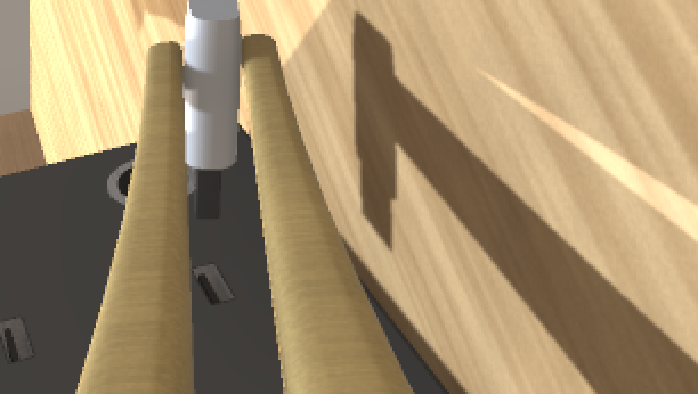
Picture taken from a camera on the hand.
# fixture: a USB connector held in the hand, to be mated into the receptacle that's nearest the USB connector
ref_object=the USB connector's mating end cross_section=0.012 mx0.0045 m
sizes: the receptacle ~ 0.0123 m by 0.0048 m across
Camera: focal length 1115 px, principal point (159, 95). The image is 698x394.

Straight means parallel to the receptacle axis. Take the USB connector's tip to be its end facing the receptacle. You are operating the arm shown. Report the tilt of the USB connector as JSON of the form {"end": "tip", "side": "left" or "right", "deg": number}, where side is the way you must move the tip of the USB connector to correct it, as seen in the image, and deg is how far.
{"end": "tip", "side": "right", "deg": 6.2}
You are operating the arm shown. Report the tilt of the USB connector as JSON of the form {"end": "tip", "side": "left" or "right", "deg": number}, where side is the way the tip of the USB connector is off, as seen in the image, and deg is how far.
{"end": "tip", "side": "left", "deg": 6.2}
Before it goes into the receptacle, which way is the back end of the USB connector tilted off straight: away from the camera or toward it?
The back end is tilted 1.7° away from the camera.
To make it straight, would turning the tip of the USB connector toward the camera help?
No
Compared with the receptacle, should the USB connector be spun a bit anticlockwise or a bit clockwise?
anticlockwise
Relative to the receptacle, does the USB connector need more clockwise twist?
No.
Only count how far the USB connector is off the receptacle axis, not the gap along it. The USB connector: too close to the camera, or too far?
Too close
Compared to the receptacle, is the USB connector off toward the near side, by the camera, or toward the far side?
Toward the near side, 1 mm.
